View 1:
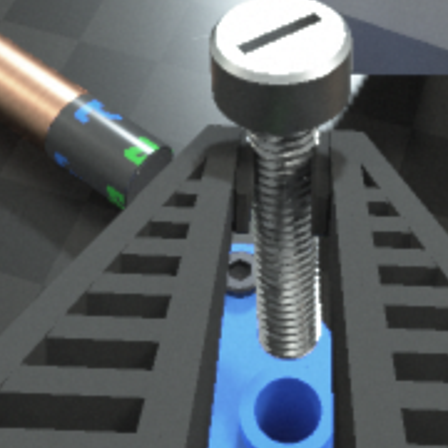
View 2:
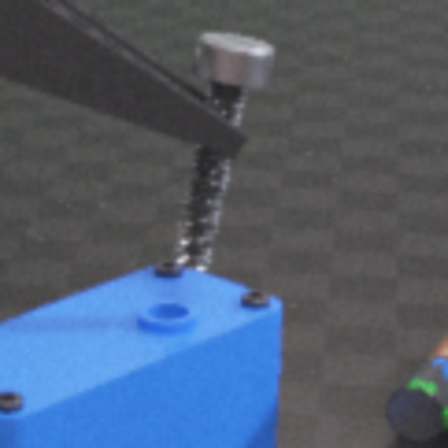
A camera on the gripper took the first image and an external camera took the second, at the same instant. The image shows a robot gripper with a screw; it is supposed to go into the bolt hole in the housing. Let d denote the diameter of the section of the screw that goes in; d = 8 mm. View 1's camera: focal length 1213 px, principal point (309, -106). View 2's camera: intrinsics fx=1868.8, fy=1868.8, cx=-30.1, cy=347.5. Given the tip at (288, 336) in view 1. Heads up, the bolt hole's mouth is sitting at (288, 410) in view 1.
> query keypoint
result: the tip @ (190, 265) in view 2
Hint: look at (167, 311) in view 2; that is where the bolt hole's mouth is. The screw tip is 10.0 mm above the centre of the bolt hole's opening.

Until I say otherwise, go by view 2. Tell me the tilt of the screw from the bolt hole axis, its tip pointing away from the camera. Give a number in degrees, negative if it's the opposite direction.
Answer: -5
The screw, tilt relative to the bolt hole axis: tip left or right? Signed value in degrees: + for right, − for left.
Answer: -11
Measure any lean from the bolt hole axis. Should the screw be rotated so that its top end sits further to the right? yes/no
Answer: no
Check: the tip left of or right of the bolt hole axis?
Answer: right
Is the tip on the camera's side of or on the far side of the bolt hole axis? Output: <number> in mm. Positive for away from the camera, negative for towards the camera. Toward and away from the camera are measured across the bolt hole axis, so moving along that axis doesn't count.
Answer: 1.2
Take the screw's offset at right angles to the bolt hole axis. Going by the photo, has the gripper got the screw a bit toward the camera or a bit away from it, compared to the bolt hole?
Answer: A bit away from the camera, 1.2 mm.
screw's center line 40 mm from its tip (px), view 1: (281, 87)
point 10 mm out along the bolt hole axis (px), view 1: (290, 372)
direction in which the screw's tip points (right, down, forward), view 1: [0.01, 0.86, 0.50]
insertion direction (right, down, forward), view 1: [-0.04, 0.75, 0.66]
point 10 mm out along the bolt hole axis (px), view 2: (168, 267)
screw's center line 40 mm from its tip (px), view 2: (229, 77)
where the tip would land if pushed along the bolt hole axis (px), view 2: (189, 309)
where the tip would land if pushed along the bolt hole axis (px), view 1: (286, 375)
